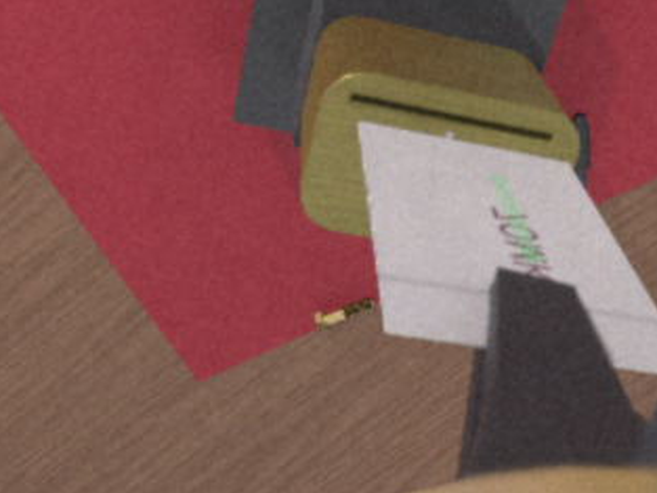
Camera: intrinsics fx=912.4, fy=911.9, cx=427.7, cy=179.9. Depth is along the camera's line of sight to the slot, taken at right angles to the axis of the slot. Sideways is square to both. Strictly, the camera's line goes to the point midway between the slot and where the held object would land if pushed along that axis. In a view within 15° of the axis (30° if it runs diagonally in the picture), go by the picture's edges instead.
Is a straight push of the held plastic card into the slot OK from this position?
Yes. It's lined up and straight, so push it straight in.
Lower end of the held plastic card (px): [465, 143]
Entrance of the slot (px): [454, 119]
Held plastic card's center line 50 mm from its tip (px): [504, 244]
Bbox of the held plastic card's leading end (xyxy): [363, 121, 562, 164]
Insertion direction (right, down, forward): [-0.12, -0.44, 0.89]
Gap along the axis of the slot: 16 mm
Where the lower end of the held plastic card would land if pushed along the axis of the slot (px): [456, 119]
